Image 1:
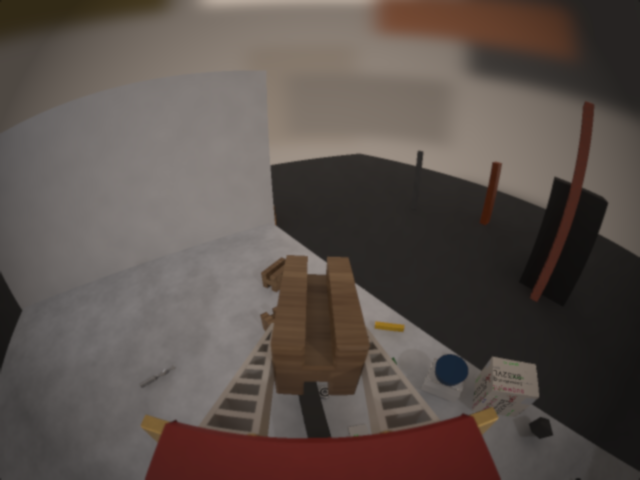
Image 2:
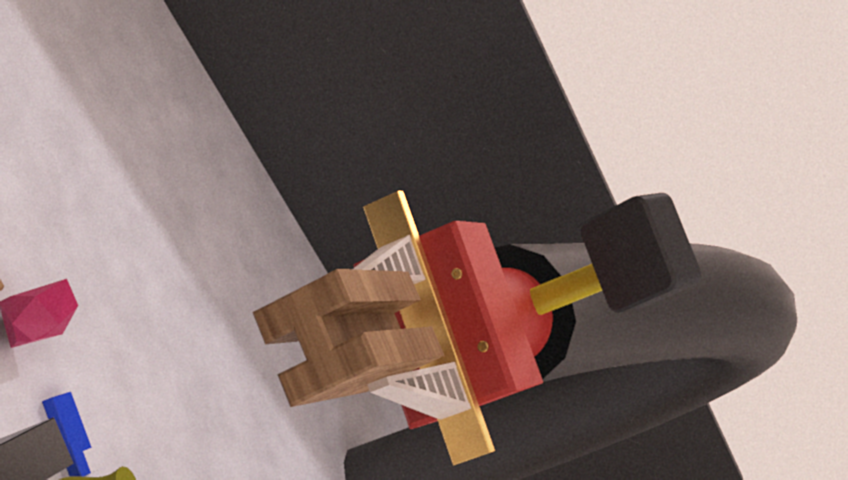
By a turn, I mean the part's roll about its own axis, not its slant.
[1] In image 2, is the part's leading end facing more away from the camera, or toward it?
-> Toward

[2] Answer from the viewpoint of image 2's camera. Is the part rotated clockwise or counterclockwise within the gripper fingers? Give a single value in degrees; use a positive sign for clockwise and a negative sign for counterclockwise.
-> -4
